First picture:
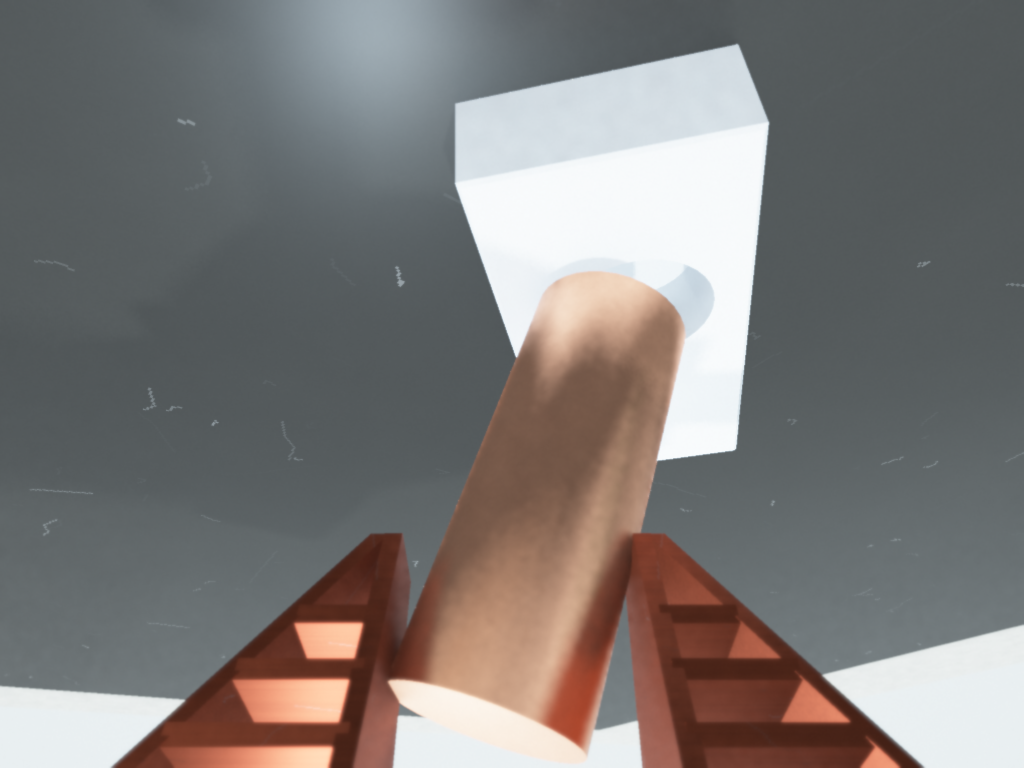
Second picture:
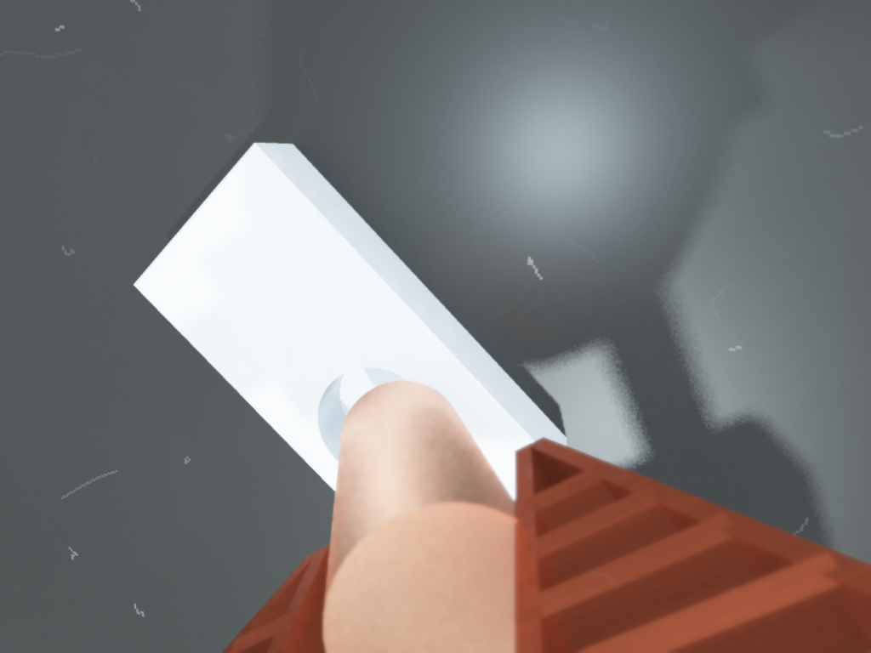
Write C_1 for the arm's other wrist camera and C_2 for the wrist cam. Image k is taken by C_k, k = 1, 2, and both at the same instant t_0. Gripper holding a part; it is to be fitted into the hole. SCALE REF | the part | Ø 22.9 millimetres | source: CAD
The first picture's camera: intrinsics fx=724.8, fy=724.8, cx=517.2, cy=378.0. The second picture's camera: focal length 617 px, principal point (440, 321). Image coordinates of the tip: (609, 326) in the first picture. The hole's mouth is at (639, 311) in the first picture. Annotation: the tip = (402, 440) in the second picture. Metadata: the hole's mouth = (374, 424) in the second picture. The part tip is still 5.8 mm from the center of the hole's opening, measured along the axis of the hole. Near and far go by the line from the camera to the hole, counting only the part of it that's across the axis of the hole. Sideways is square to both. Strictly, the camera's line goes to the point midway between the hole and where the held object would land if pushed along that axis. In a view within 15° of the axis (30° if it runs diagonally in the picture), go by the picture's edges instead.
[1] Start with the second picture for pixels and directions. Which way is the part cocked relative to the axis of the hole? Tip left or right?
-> left
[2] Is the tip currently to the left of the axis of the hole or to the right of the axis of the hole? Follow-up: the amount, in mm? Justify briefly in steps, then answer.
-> Tip at (402, 440), hole at (374, 424)
Gap along the axis ≈ 5.8 mm
Pushed straight in, it lands at (409, 427)
Its miss has a component of 30.7 px right
Scale that way ≈ 5.08 px/mm
Offset = 30.7 / 5.08 = 6.0 mm
So: 6.0 mm right
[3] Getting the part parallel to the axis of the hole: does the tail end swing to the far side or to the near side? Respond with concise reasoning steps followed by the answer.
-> Tip at (402, 440)
50 mm back along its center line: (435, 575)
If it were straight, that would be at (292, 641)
The difference has a component of 109.9 px to the near side
At about 7.41 px/mm, that's 109.9 / 7.41 = 14.8 mm
Its tail end leans asin(14.8 / 50) = 17° that way, so its tip points to the far side
So: far side
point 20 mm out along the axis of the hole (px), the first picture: (659, 417)
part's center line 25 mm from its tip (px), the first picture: (565, 464)
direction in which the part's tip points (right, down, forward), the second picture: [-0.13, -0.10, 0.99]
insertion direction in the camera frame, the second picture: [0.18, -0.26, 0.95]
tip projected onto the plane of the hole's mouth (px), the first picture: (605, 297)
